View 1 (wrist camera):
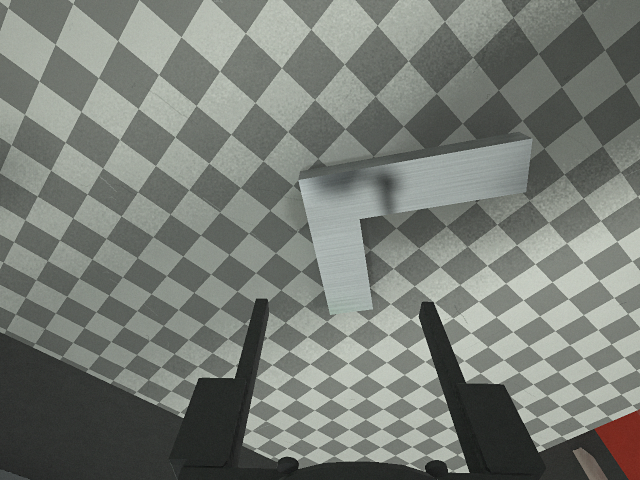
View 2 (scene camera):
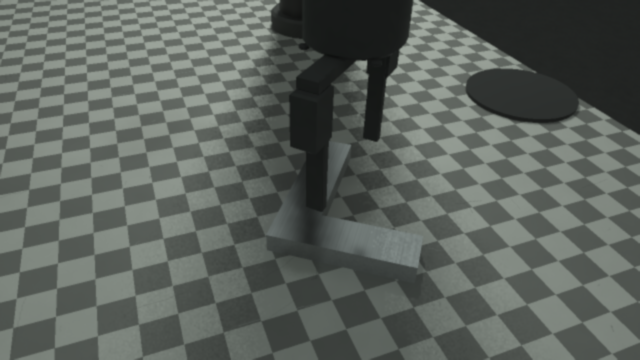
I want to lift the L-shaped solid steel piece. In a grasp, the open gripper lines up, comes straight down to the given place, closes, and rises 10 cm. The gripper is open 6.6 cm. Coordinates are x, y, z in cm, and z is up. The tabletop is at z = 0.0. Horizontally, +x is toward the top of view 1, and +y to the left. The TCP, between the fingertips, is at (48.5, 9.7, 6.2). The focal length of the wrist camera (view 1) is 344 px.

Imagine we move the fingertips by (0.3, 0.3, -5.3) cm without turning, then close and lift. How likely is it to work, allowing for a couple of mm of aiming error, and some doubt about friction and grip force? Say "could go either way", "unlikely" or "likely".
could go either way

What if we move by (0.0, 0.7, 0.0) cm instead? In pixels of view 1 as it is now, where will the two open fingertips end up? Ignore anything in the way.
(253, 306) and (405, 309)

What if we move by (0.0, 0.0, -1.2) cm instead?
(272, 289) and (413, 292)

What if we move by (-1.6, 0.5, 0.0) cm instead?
(260, 332) and (404, 335)

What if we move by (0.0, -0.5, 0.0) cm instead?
(279, 307) and (431, 310)

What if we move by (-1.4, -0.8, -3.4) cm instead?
(293, 284) and (415, 286)

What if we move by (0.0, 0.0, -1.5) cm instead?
(273, 285) and (412, 288)

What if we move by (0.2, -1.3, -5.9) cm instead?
(306, 235) and (419, 237)
